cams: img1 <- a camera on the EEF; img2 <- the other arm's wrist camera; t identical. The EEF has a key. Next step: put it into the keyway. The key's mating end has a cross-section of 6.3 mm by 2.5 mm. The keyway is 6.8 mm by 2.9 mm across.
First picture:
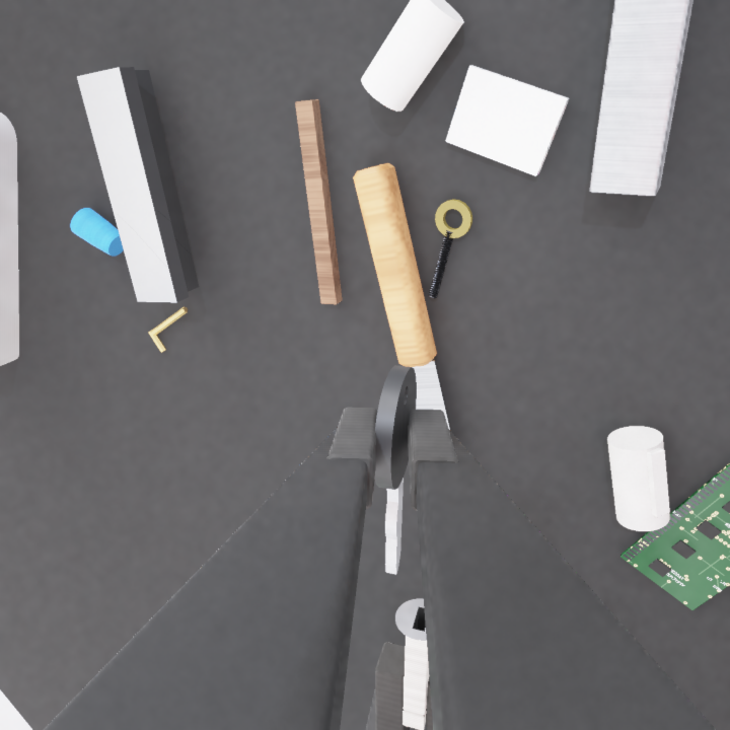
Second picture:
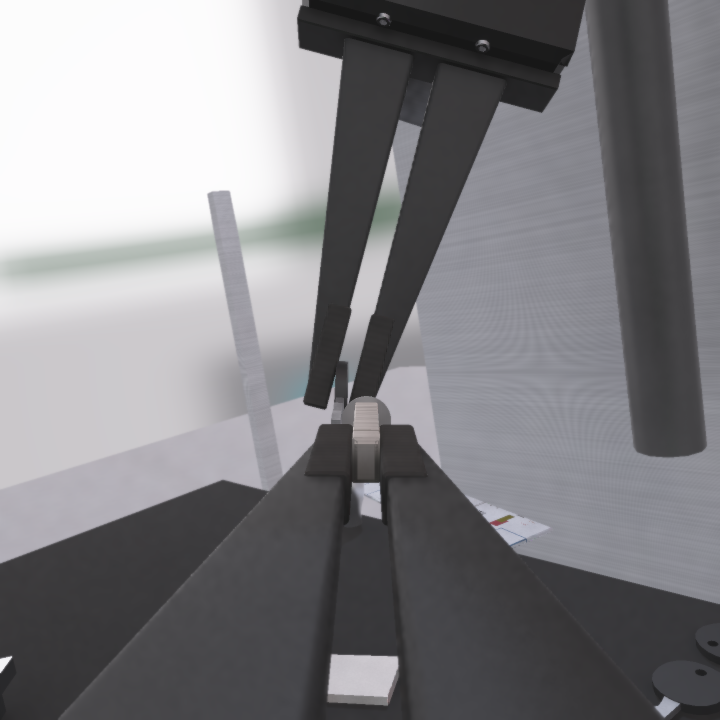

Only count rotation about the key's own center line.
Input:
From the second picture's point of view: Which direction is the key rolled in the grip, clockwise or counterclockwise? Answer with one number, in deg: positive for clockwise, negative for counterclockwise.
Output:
-12
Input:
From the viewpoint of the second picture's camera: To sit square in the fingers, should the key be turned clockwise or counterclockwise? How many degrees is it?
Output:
12° clockwise
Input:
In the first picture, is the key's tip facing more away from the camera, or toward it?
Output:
away
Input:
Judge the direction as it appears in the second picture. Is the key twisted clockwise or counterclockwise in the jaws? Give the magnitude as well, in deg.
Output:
12° counterclockwise
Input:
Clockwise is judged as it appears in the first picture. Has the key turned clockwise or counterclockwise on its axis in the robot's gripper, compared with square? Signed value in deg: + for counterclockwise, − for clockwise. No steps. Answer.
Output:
-12
